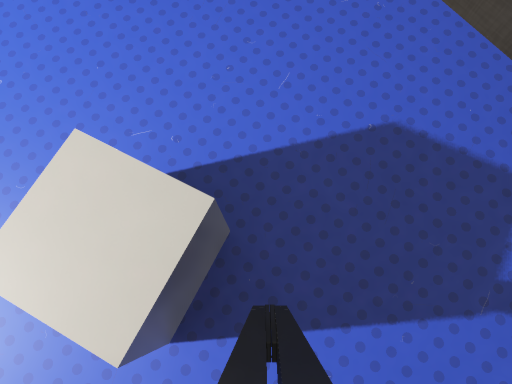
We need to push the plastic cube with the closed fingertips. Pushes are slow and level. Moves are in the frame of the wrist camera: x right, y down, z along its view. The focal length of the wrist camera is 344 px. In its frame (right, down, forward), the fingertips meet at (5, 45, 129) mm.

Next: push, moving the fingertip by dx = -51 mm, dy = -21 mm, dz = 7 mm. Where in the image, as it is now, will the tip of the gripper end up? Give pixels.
(141, 253)

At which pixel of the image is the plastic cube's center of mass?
(127, 248)

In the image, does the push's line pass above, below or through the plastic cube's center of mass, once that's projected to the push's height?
Through it

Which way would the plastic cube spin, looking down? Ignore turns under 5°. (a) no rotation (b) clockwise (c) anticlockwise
a
